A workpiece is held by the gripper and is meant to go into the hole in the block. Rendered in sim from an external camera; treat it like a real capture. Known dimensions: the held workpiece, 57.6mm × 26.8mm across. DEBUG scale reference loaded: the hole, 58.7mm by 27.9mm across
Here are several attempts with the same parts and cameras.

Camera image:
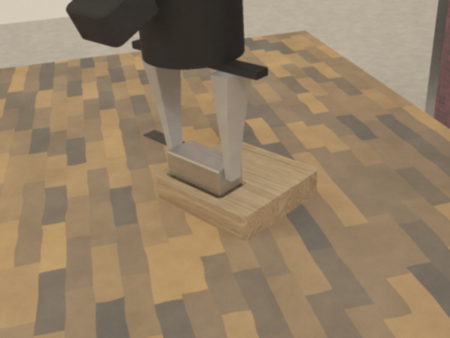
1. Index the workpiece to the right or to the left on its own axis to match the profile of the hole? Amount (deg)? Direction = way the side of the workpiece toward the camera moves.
0.0°
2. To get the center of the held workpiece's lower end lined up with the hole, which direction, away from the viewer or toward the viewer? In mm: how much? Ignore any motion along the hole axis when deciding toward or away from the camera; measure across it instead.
0.0 mm
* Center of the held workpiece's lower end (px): (205, 178)
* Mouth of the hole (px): (205, 178)
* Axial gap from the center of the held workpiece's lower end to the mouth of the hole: 0.2 mm

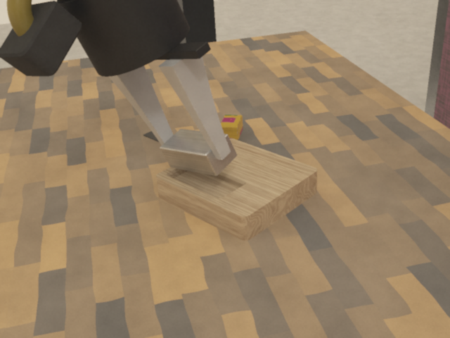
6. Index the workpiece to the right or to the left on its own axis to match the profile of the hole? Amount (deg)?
0.0°
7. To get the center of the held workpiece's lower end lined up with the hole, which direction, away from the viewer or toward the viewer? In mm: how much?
7.0 mm toward
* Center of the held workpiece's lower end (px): (203, 161)
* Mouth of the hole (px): (205, 178)
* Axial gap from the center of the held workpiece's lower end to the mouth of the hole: 11.3 mm

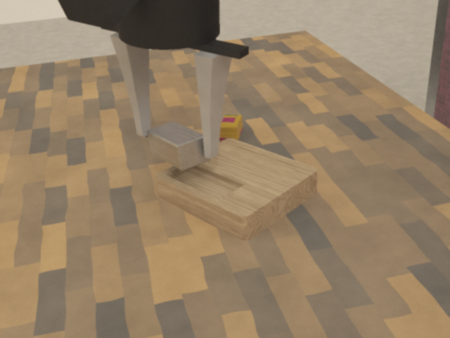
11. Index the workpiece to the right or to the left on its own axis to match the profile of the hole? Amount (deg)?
14.3° right
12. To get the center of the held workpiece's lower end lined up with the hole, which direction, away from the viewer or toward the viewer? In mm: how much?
18.4 mm toward
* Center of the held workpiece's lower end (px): (180, 156)
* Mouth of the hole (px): (205, 178)
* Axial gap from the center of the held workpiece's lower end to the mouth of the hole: 12.0 mm

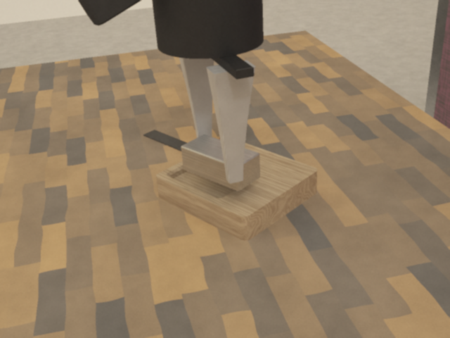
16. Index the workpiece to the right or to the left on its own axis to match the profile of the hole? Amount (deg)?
2.1° left
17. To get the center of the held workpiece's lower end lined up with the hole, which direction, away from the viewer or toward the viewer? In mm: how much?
11.5 mm away
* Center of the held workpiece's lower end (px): (221, 173)
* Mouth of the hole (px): (205, 178)
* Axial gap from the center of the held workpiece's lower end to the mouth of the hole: 9.6 mm

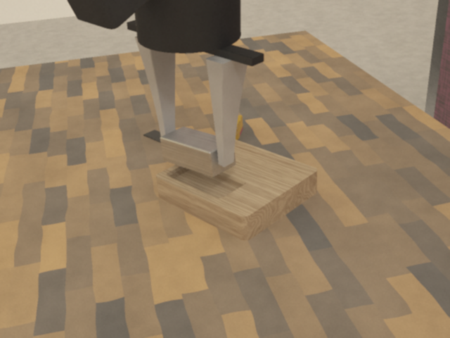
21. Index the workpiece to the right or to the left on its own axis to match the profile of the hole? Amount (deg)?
0.0°
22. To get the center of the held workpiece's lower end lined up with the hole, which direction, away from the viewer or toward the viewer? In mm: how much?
5.6 mm toward
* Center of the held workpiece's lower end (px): (199, 162)
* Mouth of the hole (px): (205, 178)
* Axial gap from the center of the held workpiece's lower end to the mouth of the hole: 11.5 mm

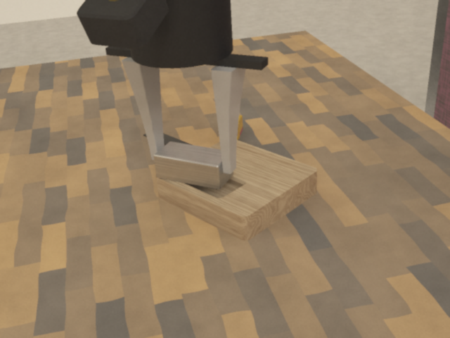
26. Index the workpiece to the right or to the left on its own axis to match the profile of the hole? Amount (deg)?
17.9° left
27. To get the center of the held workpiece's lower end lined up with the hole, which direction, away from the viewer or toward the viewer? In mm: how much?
4.7 mm toward
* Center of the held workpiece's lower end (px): (194, 176)
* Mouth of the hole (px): (205, 178)
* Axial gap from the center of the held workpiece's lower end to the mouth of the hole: 0.2 mm

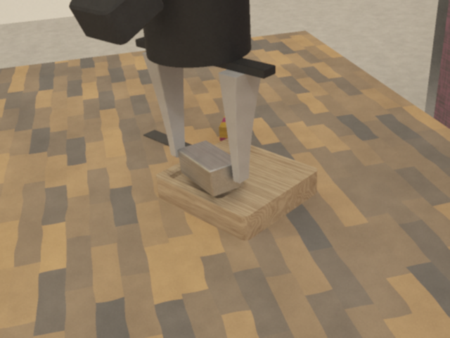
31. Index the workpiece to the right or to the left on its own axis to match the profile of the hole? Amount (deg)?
17.5° right
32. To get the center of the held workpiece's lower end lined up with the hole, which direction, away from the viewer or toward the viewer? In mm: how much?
8.6 mm away
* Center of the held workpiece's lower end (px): (211, 179)
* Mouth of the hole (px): (205, 178)
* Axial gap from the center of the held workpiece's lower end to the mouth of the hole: 3.6 mm

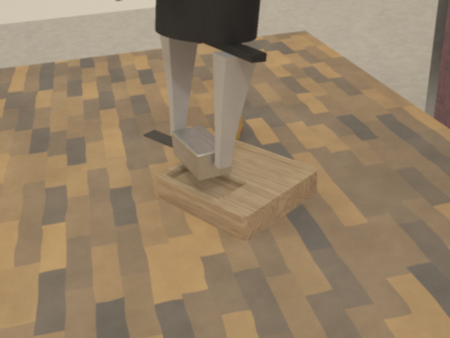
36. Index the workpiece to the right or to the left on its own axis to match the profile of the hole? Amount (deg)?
22.0° right
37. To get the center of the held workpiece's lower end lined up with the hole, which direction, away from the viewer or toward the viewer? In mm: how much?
2.4 mm toward
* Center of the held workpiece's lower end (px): (201, 163)
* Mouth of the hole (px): (205, 178)
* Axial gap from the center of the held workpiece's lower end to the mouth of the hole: 12.2 mm
